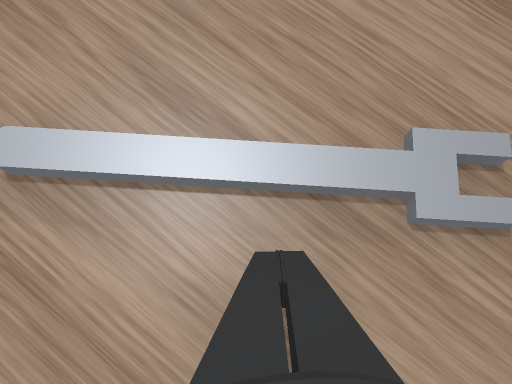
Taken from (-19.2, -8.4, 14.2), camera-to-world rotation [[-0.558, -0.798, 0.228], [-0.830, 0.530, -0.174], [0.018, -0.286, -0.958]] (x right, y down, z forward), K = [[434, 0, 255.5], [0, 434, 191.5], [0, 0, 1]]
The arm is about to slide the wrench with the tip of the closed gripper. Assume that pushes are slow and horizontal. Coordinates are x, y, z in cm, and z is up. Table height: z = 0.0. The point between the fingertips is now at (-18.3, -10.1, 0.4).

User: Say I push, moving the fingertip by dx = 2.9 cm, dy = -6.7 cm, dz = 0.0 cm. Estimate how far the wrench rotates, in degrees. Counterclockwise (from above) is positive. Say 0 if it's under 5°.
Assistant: 23

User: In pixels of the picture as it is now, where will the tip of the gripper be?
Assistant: (385, 89)

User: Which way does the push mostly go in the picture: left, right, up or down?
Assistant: up
